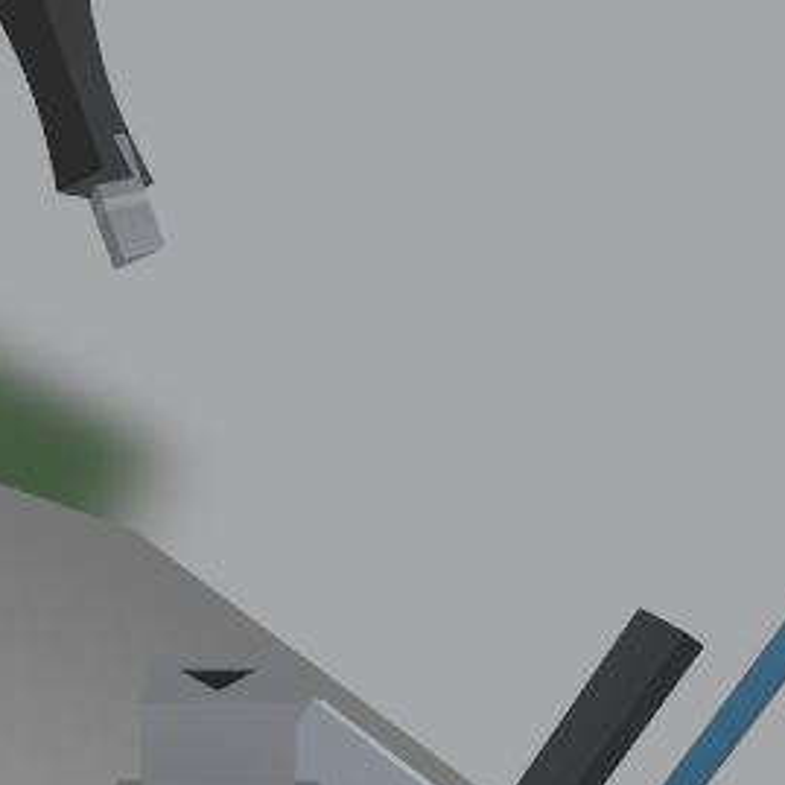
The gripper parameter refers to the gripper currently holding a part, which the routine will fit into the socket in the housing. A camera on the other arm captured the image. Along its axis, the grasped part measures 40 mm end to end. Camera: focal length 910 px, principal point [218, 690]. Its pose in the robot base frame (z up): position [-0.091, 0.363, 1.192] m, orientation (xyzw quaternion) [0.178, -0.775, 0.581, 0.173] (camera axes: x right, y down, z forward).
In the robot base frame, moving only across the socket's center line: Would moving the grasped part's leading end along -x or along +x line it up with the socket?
-x
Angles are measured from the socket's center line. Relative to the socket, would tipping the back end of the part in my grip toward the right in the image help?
Yes
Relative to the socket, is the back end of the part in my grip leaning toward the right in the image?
No
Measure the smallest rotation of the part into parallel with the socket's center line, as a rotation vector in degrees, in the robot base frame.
[3, -20, 0]
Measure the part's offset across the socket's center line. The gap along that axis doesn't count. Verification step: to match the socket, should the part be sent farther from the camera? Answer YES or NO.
NO
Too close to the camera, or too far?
Too far.
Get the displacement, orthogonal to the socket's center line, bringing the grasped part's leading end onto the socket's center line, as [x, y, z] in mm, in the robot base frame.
[-6.5, 9.7, 2.9]
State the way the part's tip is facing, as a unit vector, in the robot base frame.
[-0.74, -0.10, -0.66]
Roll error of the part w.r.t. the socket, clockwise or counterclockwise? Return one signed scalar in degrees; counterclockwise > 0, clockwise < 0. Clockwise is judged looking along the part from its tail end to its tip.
-14
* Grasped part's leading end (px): [134, 258]
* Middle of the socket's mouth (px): [218, 676]
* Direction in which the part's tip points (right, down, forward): [0.35, 0.88, 0.32]
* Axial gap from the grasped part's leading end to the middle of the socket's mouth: 30 mm
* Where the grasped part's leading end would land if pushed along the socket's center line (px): [144, 641]
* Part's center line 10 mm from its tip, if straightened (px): [130, 108]
